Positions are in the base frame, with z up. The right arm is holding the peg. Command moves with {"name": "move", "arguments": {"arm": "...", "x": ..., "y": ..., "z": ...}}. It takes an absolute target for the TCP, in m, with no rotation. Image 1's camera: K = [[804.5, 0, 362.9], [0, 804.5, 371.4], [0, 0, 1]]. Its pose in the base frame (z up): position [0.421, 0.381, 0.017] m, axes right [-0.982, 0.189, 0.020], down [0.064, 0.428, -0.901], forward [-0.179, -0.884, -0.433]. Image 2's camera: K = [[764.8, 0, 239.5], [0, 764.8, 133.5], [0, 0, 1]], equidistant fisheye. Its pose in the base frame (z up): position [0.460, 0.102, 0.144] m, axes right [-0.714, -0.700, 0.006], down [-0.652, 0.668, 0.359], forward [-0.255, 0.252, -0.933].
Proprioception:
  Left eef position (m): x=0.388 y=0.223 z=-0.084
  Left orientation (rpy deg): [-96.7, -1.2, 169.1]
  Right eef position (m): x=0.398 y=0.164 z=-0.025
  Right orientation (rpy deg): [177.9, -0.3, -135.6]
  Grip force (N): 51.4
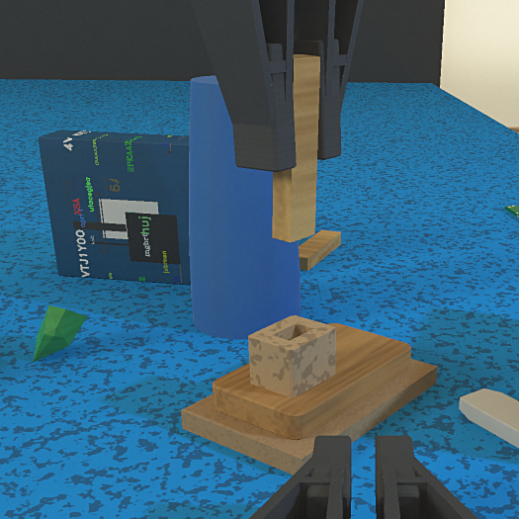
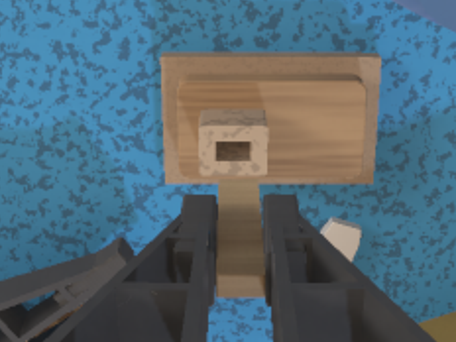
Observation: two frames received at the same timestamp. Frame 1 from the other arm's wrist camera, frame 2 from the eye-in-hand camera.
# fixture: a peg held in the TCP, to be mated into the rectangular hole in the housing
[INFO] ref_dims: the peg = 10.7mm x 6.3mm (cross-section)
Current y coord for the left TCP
0.223

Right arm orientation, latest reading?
[177.9, -0.3, -135.6]

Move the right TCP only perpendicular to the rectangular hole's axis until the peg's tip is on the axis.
{"name": "move", "arguments": {"arm": "right", "x": 0.399, "y": 0.165, "z": -0.025}}

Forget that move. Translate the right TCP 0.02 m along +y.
{"name": "move", "arguments": {"arm": "right", "x": 0.398, "y": 0.184, "z": -0.025}}
